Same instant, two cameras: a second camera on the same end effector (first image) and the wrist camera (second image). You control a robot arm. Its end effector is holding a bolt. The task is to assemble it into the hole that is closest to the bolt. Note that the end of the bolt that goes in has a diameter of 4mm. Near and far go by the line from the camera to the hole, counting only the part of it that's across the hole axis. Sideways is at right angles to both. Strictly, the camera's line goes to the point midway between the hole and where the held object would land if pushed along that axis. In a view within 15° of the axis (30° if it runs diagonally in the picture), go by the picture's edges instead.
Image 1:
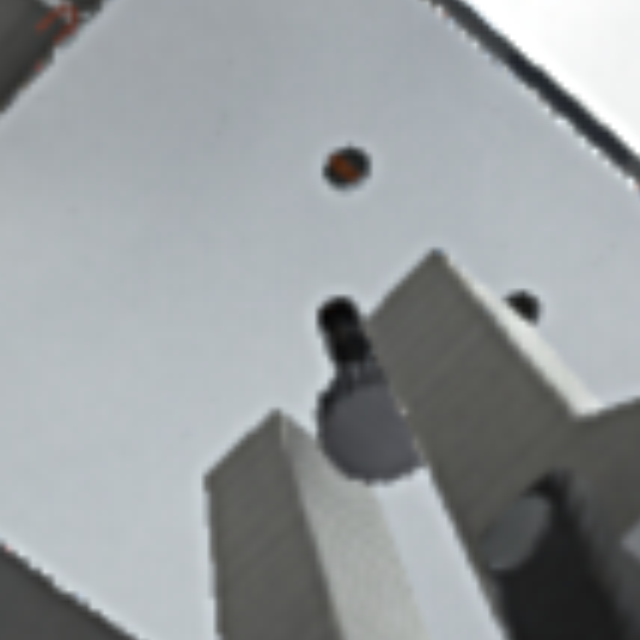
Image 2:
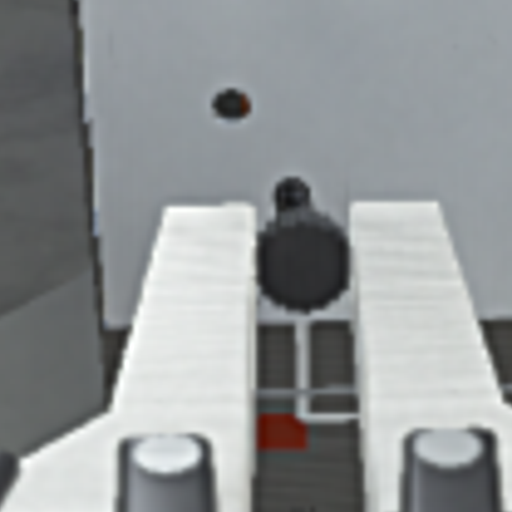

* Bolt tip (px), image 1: [337, 314]
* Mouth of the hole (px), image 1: [347, 169]
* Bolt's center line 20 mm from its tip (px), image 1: [381, 429]
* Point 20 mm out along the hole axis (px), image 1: [391, 241]
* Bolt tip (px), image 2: [291, 193]
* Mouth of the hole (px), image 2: [231, 107]
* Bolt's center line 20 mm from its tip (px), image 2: [303, 265]
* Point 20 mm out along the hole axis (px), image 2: [225, 165]
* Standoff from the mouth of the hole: 25.7 mm
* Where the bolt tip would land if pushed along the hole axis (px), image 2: [290, 116]
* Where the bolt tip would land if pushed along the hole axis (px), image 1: [288, 213]
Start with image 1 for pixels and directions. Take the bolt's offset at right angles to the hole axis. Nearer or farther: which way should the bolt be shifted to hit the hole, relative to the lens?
Nearer
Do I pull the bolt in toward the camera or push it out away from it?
Pull it in toward the camera, 1.2 mm.
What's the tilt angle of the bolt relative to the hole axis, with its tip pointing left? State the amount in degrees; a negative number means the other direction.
-2
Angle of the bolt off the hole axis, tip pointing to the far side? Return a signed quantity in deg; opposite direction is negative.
-2
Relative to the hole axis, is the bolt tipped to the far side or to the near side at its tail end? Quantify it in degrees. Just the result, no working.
Far side, 2 degrees
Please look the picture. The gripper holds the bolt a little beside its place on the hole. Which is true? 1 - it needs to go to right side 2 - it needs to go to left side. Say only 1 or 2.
1
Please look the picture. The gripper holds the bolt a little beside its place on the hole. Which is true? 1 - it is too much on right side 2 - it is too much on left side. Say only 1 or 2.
2
